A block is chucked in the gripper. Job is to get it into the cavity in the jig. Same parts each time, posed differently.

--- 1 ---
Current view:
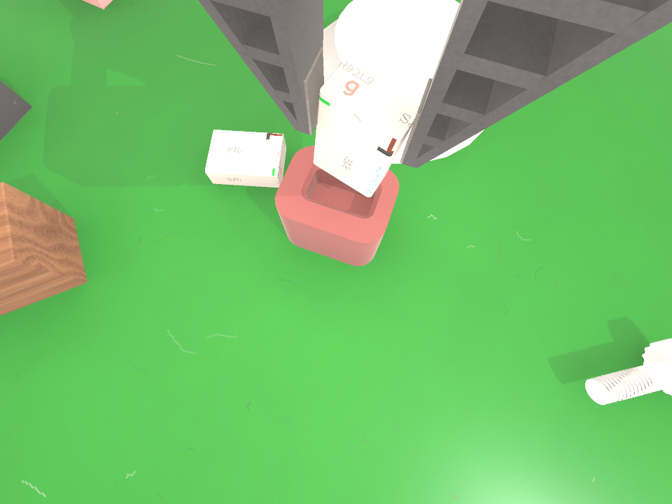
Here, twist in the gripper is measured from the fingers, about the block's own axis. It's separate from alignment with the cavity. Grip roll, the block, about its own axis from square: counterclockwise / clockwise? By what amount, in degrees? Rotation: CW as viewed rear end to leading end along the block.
12 degrees clockwise

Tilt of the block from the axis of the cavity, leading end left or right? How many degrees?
6 degrees left

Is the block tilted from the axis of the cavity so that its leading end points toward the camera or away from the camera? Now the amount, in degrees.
2 degrees away

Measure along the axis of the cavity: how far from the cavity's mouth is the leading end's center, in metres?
0.0119 m

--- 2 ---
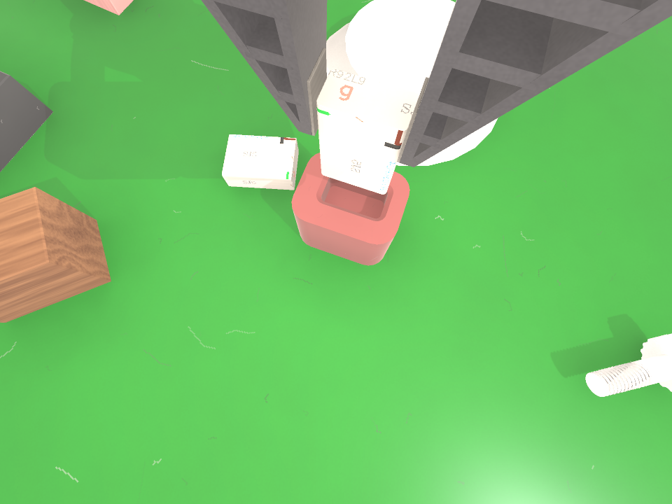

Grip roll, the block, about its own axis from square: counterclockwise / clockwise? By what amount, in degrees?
0 degrees

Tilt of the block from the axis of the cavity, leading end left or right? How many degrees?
0 degrees

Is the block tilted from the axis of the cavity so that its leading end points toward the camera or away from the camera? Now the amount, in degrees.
0 degrees

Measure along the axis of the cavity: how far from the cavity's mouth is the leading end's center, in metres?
0.0181 m

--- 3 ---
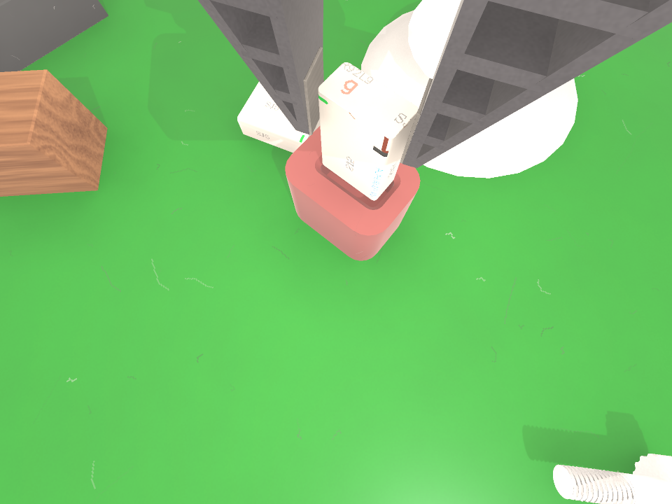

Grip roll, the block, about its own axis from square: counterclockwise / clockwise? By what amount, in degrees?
19 degrees clockwise

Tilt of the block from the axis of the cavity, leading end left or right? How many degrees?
0 degrees

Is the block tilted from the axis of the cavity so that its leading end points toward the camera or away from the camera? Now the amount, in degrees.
0 degrees

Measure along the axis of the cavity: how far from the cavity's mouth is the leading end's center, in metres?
0.0015 m

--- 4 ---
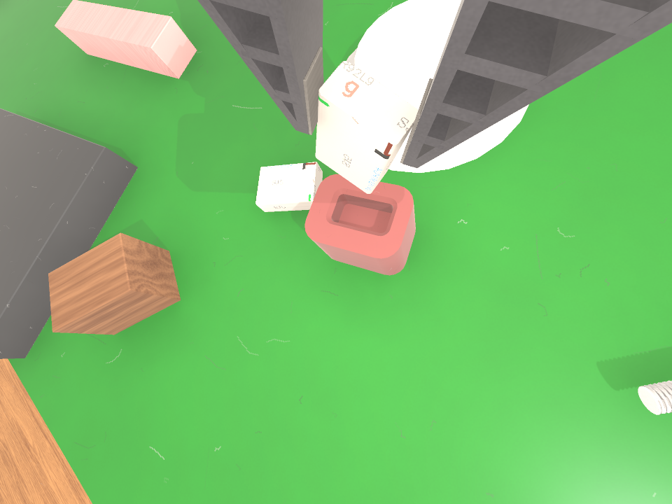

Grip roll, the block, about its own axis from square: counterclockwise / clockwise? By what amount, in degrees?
15 degrees clockwise

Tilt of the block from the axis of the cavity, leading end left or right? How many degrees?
17 degrees left

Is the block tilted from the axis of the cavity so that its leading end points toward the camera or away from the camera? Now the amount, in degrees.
13 degrees away

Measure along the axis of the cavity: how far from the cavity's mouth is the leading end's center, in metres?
0.0292 m

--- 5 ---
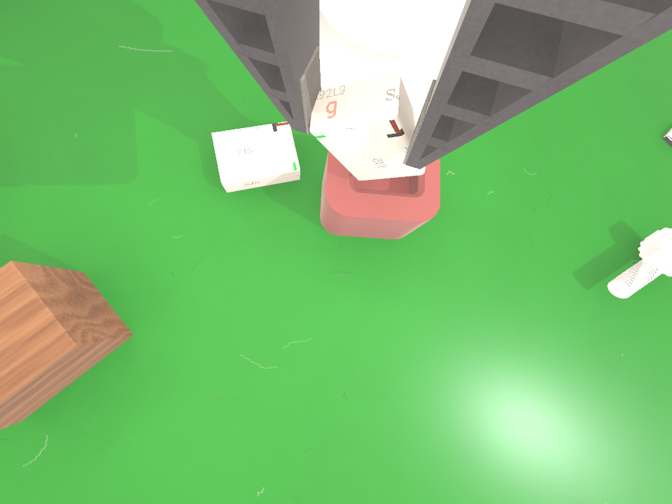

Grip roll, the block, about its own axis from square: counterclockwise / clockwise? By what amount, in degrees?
16 degrees counterclockwise

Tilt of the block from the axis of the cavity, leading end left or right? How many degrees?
32 degrees right

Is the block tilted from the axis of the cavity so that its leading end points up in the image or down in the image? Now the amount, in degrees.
1 degree down

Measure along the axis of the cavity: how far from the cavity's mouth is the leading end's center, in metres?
0.0116 m

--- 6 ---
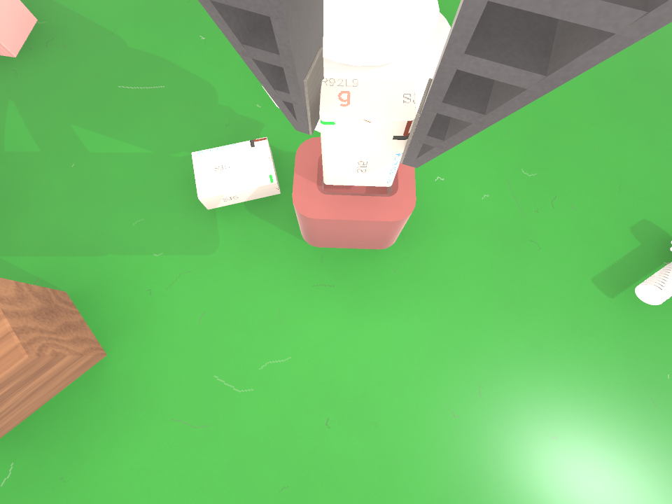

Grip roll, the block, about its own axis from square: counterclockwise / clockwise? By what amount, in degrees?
18 degrees counterclockwise

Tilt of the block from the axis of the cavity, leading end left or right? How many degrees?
0 degrees

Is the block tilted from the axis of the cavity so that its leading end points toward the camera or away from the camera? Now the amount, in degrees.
0 degrees

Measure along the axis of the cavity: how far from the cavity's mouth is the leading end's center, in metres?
0.0035 m

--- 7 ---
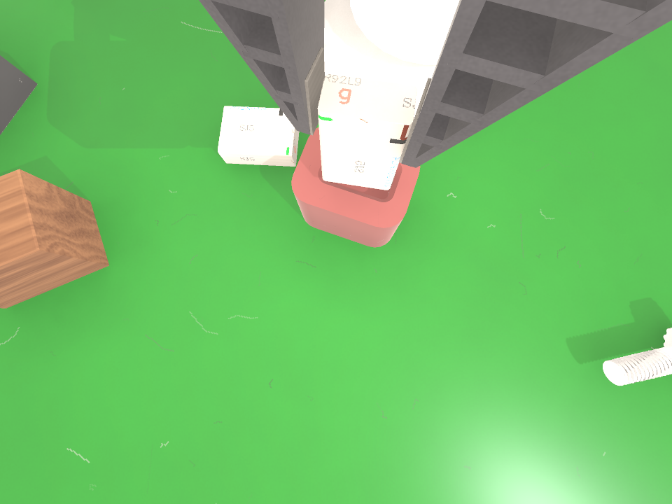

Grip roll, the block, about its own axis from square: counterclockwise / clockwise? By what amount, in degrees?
10 degrees counterclockwise

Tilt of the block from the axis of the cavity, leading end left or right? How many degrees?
1 degree left

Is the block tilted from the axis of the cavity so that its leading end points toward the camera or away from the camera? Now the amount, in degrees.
5 degrees toward

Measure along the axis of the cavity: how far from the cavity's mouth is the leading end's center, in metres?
0.0059 m

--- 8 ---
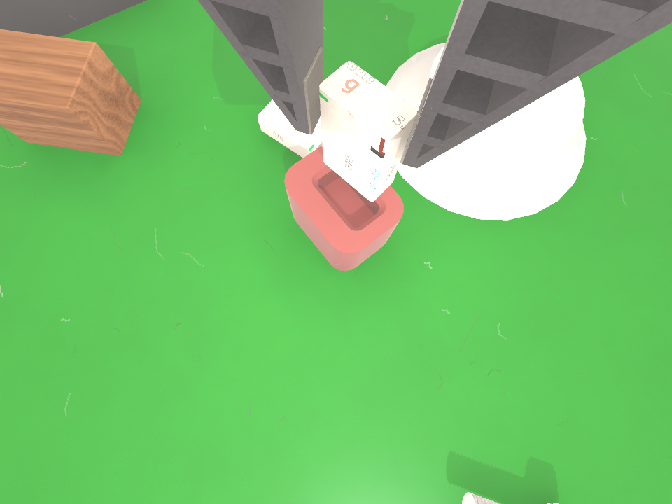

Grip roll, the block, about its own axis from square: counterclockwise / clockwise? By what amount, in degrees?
24 degrees clockwise

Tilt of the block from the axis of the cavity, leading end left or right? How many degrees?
2 degrees right

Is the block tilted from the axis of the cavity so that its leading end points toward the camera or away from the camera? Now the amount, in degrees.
2 degrees toward

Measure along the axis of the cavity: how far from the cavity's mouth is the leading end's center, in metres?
0.0134 m
